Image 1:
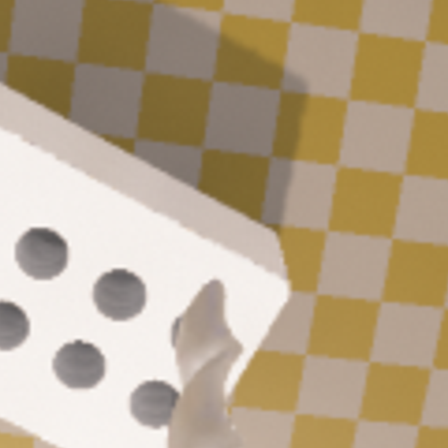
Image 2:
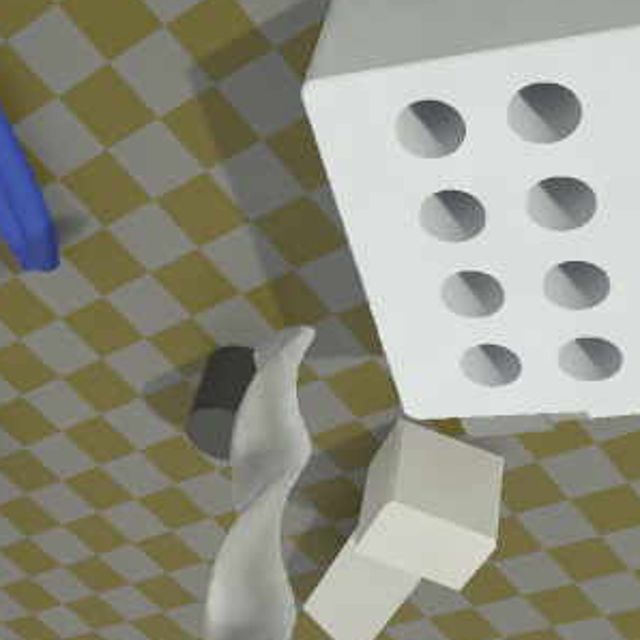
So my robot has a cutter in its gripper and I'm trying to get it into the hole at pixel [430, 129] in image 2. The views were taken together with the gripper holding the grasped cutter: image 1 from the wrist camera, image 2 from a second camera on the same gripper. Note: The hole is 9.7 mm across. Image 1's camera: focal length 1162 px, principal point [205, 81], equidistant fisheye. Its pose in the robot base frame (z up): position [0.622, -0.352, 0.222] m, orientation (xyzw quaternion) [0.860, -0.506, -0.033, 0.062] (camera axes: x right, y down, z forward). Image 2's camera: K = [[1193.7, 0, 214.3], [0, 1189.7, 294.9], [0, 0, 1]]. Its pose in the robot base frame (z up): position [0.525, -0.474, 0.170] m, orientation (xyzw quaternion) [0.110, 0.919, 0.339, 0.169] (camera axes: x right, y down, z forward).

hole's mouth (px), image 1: [196, 335]
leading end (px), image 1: [211, 306]
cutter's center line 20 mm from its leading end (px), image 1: [209, 377]
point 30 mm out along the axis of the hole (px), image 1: [196, 404]
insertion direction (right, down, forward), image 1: [-0.01, -0.14, 0.99]
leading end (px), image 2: [284, 344]
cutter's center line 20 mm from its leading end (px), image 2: [269, 459]
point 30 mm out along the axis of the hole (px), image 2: [403, 270]
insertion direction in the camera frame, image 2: [0.24, -0.66, 0.71]
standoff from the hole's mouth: 34.3 mm
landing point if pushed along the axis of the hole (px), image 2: [329, 181]
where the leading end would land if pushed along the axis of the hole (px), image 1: [209, 241]

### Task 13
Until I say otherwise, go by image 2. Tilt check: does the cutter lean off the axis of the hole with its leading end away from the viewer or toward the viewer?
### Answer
away

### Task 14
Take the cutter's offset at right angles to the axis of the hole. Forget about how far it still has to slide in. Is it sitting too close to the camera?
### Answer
No

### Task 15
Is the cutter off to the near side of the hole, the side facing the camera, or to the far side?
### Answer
far

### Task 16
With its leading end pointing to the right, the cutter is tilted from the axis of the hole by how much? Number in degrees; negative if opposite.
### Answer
-5.8

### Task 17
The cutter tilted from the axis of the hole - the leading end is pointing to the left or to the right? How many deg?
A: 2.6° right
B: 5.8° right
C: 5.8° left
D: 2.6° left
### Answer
C

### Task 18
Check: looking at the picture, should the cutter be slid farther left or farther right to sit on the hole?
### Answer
Farther right

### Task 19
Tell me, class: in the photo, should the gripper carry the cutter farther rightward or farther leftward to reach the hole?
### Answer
It should carry it farther rightward.
